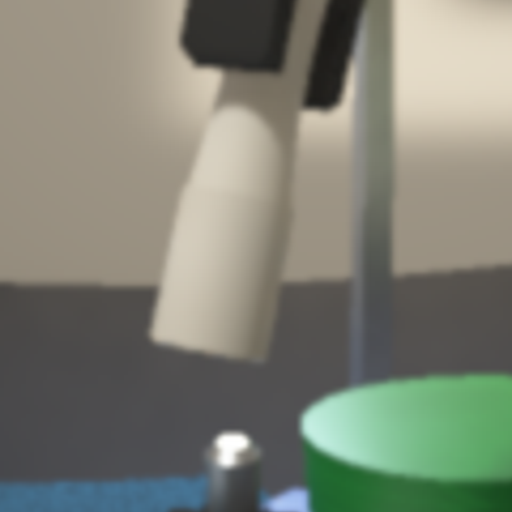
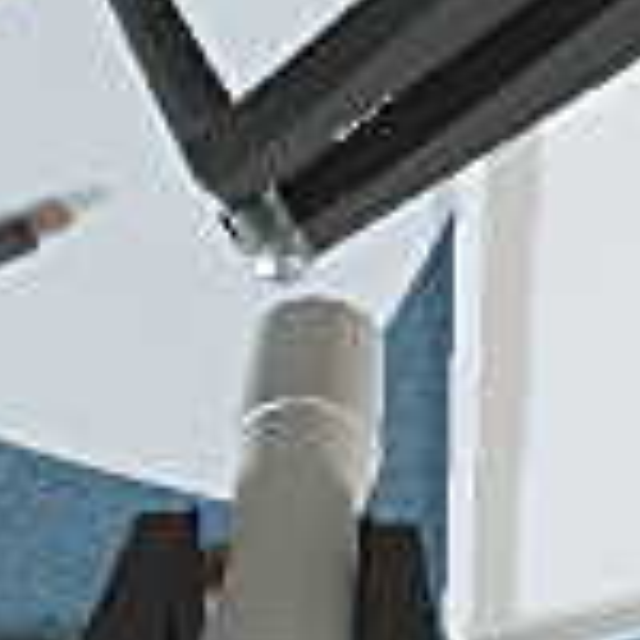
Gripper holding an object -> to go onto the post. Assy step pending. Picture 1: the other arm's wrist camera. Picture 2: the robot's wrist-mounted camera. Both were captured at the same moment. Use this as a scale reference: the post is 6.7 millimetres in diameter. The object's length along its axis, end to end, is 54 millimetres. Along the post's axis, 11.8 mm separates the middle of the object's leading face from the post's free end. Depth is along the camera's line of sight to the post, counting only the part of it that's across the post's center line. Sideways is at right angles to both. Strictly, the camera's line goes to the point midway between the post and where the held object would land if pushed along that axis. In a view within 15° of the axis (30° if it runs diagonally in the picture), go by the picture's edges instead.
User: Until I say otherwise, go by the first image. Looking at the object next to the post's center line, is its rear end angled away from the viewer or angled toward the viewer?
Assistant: away

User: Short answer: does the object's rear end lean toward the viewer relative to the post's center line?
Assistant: no

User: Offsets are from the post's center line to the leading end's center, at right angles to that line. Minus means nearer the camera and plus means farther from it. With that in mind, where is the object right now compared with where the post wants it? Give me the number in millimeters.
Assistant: +2.1 mm

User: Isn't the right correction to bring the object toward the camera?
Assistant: Yes

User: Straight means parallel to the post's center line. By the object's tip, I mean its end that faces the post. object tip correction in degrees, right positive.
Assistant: 12

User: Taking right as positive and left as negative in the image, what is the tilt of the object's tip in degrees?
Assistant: -12°

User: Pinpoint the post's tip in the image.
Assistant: (232, 442)

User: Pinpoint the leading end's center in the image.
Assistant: (207, 351)

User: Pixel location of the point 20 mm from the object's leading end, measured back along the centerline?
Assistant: (239, 198)

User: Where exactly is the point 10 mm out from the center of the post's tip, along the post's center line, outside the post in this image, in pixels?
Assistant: (231, 370)

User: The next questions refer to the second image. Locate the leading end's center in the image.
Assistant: (318, 348)

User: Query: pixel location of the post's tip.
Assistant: (288, 268)

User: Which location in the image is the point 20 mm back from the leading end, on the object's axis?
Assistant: (304, 457)

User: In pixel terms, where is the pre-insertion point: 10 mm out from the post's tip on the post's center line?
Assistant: (315, 314)

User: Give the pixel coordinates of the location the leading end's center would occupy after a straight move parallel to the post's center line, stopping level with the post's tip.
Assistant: (286, 293)

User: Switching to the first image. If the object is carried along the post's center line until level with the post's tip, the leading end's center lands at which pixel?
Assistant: (209, 435)
